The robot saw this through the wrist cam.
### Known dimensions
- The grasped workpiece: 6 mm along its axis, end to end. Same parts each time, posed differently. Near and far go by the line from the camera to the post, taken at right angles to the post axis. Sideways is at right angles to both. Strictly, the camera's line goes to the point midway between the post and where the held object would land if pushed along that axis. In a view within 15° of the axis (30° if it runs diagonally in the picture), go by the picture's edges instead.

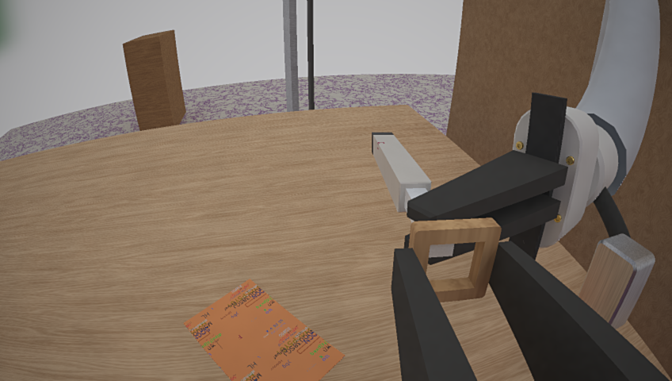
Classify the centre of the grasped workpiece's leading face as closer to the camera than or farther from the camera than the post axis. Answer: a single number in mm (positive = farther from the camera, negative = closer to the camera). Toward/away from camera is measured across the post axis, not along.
0.0
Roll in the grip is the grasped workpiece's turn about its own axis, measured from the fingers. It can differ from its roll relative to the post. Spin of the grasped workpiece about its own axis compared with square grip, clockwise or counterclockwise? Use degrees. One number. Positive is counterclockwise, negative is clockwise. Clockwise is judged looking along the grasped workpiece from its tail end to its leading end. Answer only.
0.0
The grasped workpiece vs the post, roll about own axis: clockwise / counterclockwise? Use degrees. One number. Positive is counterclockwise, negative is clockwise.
0.0
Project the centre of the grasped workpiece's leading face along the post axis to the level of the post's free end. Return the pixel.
(441, 245)
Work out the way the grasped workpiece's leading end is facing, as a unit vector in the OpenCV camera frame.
[-0.01, -0.37, 0.93]

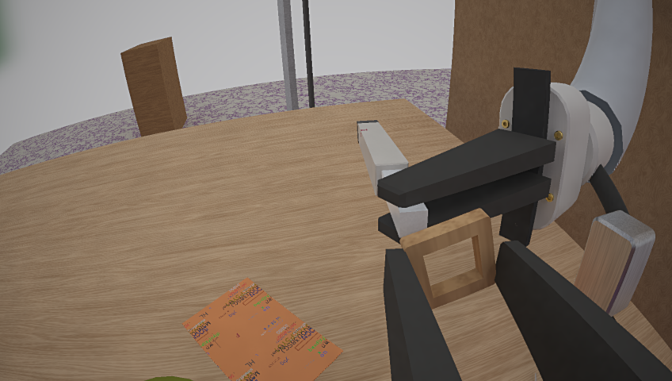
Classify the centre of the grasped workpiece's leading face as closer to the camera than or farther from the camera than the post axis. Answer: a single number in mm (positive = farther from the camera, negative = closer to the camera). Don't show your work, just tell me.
13.3
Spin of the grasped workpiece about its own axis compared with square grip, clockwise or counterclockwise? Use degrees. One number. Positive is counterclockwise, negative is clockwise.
18.3
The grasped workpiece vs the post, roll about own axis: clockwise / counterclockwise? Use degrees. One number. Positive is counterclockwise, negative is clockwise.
15.5
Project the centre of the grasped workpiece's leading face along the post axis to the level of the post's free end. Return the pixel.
(442, 246)
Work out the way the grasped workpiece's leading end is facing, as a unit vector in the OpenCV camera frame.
[-0.06, -0.37, 0.93]

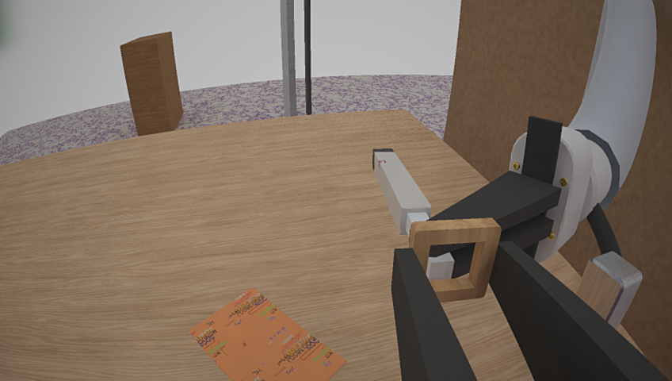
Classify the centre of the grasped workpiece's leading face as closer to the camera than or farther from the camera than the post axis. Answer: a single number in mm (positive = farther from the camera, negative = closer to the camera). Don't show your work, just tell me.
-13.6
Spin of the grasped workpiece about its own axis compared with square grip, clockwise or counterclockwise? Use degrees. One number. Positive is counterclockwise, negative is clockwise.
0.0
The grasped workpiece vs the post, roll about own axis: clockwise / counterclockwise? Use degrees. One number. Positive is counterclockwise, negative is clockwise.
0.0
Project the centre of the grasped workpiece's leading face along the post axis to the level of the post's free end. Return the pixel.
(438, 240)
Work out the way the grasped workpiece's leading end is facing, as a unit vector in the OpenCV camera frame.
[-0.01, -0.37, 0.93]

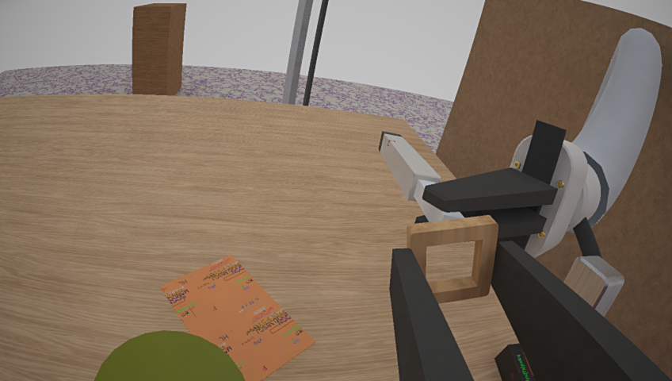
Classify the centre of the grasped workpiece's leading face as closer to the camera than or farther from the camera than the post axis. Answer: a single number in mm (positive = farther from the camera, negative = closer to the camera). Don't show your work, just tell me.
-6.7
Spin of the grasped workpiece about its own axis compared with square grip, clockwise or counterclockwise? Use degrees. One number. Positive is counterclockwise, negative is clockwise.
5.2
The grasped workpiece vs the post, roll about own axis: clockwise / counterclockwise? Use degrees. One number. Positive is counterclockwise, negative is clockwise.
16.2
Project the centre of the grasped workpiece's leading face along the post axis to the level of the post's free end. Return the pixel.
(429, 224)
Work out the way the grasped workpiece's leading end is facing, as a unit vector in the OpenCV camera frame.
[0.02, -0.35, 0.94]

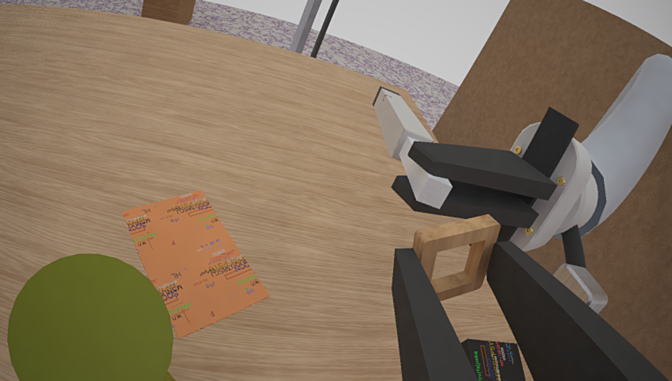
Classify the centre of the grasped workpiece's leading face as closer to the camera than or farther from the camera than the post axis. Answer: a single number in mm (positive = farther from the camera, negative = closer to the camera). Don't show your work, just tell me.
14.9
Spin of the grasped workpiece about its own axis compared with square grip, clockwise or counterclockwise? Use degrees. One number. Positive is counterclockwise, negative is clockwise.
0.0
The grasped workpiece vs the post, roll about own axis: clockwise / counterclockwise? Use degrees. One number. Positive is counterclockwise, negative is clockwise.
21.9
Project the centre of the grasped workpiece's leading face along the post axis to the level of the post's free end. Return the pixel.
(437, 231)
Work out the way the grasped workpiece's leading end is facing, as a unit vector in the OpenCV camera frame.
[-0.25, -0.46, 0.85]

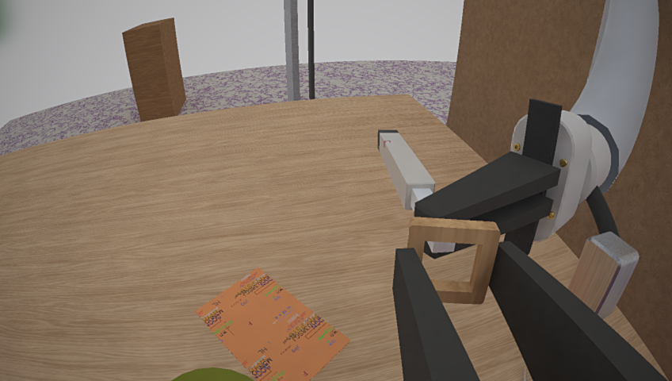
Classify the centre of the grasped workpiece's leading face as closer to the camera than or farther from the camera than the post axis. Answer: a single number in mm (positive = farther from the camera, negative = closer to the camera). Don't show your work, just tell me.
-10.5
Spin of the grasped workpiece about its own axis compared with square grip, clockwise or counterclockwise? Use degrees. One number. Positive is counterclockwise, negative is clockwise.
-0.5
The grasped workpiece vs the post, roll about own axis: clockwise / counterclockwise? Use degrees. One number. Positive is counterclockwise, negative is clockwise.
0.0
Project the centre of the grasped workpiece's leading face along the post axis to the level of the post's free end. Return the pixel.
(431, 225)
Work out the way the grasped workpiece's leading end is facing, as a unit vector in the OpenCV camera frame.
[0.22, -0.34, 0.91]
